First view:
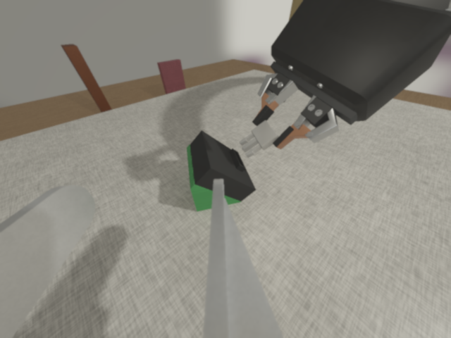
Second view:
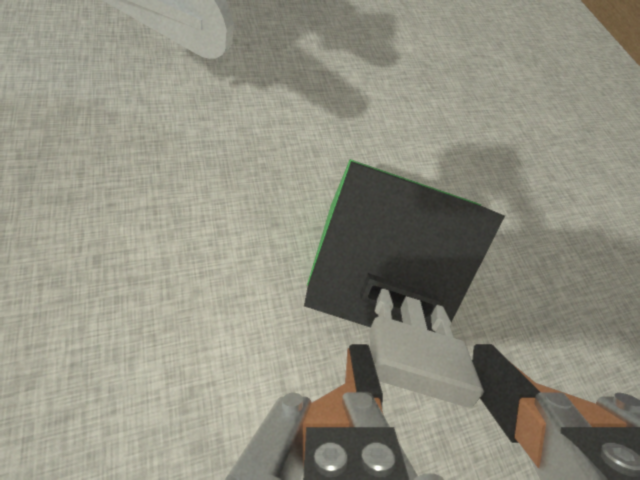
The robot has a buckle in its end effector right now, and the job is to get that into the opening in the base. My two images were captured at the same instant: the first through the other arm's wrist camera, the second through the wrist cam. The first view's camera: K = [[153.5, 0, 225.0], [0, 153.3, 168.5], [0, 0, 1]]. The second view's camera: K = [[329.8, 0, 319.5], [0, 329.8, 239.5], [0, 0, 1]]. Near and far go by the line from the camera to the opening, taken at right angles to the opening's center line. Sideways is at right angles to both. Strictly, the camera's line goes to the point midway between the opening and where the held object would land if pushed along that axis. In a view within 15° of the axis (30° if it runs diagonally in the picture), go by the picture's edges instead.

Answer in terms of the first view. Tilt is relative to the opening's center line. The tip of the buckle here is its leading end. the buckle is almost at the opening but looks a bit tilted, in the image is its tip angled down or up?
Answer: its tip is angled up.
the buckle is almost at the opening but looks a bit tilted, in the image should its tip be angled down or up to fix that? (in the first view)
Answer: its tip should be angled down.
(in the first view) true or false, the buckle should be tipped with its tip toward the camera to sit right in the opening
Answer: false
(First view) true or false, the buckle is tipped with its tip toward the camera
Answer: true
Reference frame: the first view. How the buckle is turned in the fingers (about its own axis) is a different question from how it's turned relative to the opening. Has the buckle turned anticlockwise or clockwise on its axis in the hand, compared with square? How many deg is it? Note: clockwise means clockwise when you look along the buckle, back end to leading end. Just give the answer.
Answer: 15° clockwise
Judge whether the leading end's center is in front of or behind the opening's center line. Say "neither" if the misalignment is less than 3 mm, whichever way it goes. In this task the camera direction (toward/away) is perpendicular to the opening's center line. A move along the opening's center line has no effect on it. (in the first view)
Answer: in front
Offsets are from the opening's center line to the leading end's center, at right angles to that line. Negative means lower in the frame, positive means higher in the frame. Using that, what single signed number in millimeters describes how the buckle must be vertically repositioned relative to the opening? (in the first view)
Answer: -3.3 mm
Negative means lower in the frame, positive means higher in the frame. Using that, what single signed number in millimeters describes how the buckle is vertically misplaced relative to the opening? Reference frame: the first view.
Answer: +3.3 mm
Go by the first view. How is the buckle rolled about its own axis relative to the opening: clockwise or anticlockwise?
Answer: anticlockwise
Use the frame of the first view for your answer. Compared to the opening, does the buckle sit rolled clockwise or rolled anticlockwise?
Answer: anticlockwise
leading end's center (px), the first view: [243, 149]
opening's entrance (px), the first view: [238, 158]
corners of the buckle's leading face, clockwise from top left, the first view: [239, 142], [241, 144], [248, 158], [245, 155]
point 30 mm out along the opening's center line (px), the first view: [257, 140]
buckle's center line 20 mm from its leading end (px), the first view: [258, 139]
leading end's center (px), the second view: [410, 303]
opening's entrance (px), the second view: [400, 301]
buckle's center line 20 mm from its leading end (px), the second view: [417, 340]
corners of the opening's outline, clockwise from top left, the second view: [372, 284], [434, 304], [428, 317], [367, 297]
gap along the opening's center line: 11.7 mm
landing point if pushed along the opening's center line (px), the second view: [403, 290]
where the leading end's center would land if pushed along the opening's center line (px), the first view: [236, 156]
